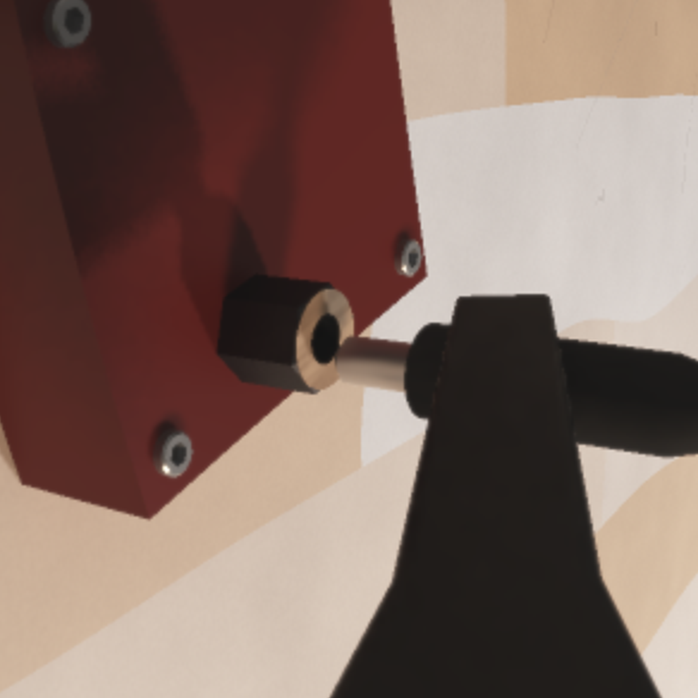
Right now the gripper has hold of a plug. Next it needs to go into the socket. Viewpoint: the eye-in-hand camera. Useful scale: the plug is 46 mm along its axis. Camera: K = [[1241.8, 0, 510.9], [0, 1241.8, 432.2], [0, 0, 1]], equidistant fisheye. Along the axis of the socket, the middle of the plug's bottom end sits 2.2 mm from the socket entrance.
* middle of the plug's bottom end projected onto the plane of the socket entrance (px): (328, 356)
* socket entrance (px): (325, 339)
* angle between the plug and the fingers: 66 degrees
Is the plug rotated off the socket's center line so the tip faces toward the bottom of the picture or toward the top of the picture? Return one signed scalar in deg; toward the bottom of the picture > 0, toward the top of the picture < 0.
1
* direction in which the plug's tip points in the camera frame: [-0.90, -0.14, 0.41]
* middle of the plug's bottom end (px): (344, 359)
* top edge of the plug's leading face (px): (346, 342)
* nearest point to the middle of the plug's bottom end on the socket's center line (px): (341, 341)
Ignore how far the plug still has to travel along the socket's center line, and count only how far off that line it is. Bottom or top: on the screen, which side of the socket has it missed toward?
bottom
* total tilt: 1 degree
